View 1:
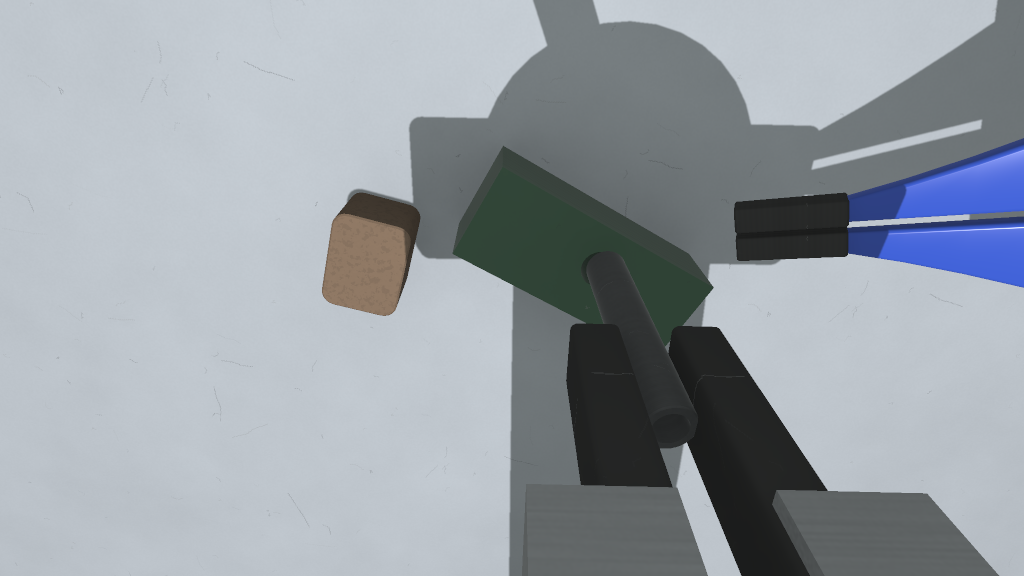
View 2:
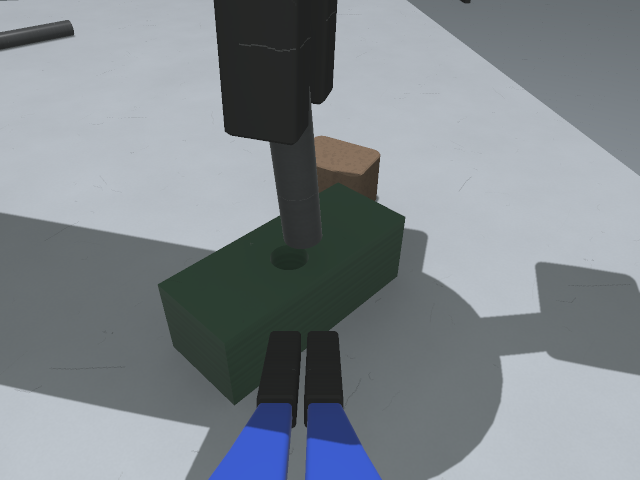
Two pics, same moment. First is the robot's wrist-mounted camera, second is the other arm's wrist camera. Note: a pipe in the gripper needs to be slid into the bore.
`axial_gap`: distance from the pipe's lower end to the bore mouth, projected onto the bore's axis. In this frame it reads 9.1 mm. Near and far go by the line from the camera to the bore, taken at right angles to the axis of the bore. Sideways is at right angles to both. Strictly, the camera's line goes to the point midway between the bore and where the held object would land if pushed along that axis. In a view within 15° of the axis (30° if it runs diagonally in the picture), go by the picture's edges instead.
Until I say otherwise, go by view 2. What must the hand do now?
Tilt the pipe's tail end 4° right, pivoting on its tip. Shift the pipe 4 mm left and 1 mm away from the camera. Then slide it straight in.
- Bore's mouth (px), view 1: [600, 269]
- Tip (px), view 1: [605, 268]
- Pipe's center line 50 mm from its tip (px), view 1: [650, 378]
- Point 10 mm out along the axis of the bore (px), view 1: [605, 283]
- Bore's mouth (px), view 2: [289, 257]
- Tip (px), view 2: [302, 236]
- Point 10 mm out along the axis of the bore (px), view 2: [288, 231]
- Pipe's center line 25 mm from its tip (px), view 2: [294, 163]
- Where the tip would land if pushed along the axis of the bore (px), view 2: [303, 259]
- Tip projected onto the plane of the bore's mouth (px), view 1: [601, 256]
